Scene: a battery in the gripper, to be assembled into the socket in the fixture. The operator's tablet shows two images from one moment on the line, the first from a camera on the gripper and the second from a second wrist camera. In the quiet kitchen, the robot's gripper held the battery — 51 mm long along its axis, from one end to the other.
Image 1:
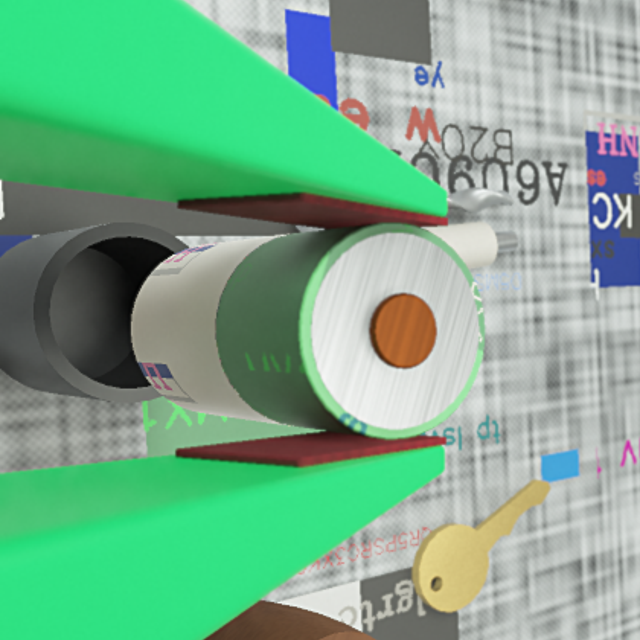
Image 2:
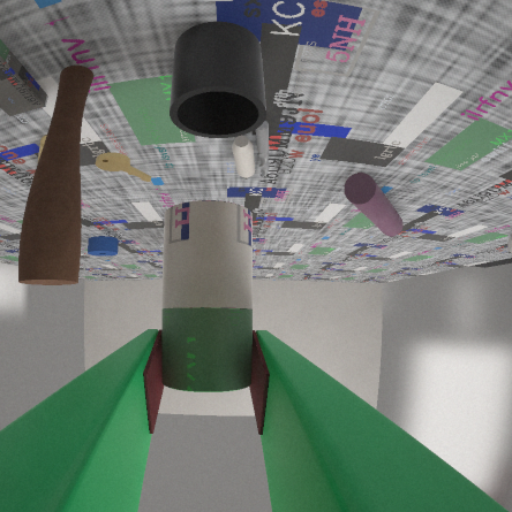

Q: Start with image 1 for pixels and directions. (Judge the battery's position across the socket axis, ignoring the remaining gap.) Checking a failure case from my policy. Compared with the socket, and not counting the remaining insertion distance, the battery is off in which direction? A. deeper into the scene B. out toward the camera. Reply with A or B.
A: B
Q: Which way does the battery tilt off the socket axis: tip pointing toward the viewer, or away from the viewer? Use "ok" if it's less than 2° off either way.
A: ok
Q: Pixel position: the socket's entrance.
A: [131, 312]
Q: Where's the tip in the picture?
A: [217, 329]
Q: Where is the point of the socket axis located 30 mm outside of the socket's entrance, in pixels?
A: [206, 311]
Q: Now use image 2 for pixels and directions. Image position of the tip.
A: [208, 214]
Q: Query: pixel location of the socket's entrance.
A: [217, 115]
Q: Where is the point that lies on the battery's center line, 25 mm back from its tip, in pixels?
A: [207, 297]
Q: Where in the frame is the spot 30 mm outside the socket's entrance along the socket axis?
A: [217, 194]
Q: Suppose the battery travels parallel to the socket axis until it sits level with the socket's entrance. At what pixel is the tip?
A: [209, 112]
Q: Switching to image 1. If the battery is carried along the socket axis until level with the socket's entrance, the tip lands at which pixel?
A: [122, 328]
